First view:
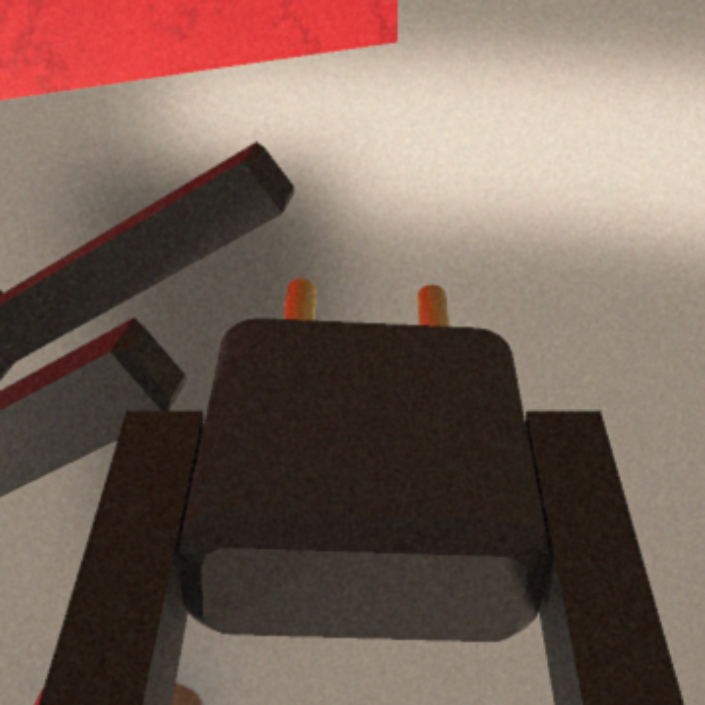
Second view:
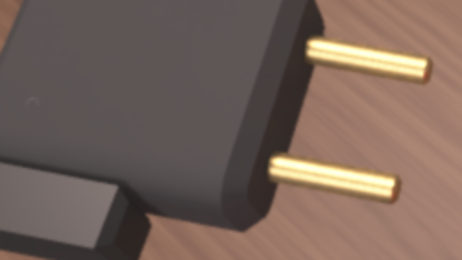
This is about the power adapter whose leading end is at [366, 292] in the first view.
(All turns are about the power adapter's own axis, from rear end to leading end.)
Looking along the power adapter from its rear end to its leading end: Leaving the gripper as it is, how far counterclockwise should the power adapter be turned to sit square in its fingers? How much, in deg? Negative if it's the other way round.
3
